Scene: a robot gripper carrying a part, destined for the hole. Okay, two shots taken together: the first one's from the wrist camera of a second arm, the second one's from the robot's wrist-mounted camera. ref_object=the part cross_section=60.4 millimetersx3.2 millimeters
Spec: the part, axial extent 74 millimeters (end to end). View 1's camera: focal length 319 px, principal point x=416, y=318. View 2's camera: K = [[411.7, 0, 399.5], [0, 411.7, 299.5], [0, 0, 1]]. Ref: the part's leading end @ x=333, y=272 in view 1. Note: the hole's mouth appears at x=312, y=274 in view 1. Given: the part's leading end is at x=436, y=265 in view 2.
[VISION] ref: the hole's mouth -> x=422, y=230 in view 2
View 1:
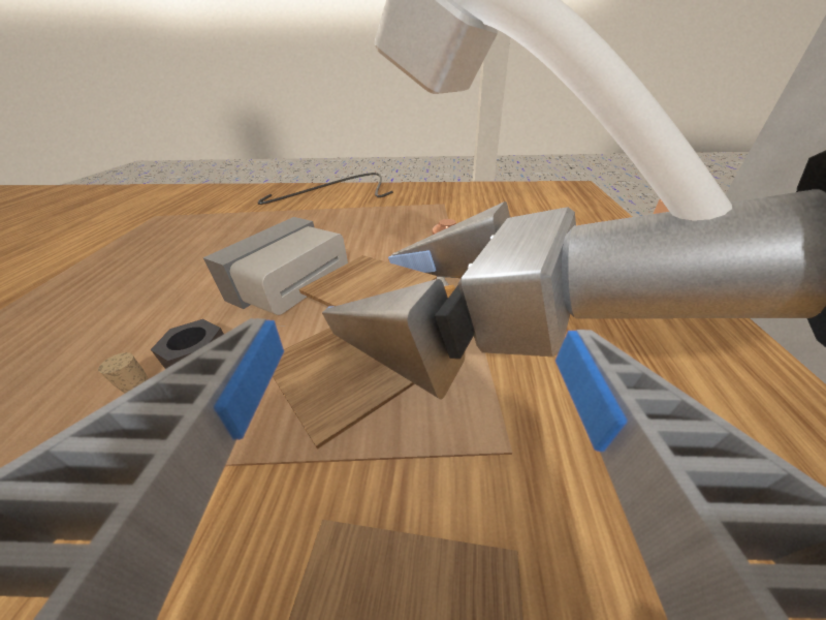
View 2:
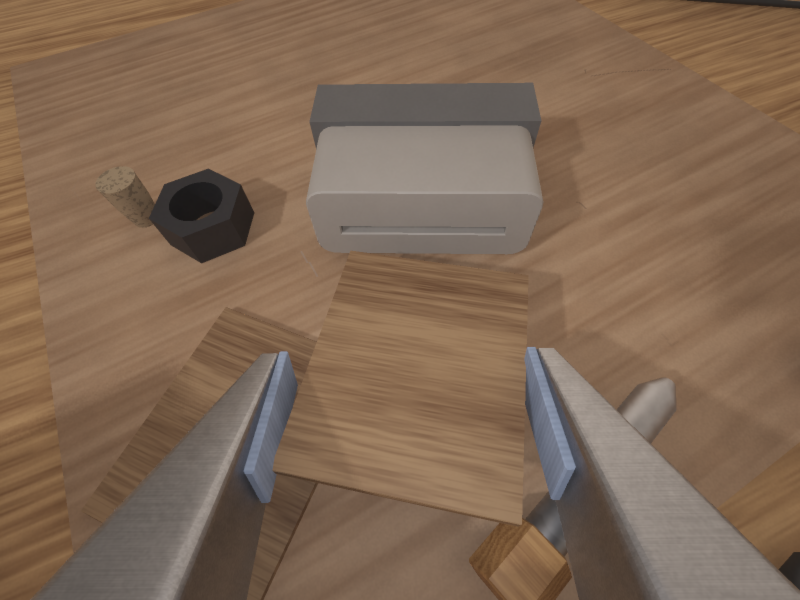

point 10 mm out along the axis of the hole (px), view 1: x=321, y=277
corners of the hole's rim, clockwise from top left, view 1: x=280, y=292, x=338, y=255, x=338, y=259, x=282, y=296
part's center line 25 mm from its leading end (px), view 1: x=355, y=280
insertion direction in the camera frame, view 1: [-0.86, -0.29, 0.41]
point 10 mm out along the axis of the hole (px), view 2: x=422, y=252
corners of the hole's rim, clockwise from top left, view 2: x=340, y=226, x=506, y=228, x=504, y=234, x=342, y=233
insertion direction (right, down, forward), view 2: [0.03, -0.86, 0.51]
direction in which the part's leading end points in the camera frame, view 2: [0.20, -0.80, 0.57]
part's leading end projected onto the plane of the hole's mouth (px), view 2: x=436, y=223
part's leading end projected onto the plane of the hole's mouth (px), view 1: x=315, y=267
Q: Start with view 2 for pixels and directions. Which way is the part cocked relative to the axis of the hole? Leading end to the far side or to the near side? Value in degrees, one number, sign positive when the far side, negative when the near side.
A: 6
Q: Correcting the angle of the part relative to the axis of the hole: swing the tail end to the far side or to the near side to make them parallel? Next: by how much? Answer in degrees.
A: 6° to the far side
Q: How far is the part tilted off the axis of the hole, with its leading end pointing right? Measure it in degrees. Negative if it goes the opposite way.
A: 9
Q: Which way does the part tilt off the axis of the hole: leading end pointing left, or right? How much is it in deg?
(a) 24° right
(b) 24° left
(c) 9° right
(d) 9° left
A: c
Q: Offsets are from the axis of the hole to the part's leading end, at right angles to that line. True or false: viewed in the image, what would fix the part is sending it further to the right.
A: False
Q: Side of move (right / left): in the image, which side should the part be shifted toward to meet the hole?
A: Left
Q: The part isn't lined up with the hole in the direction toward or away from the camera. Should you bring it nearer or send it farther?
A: Farther
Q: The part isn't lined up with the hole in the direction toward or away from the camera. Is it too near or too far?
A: Too near
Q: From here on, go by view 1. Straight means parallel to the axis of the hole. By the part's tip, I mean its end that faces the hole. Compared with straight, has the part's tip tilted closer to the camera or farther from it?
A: Farther from the camera.
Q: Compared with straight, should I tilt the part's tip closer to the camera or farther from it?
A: Closer to the camera.
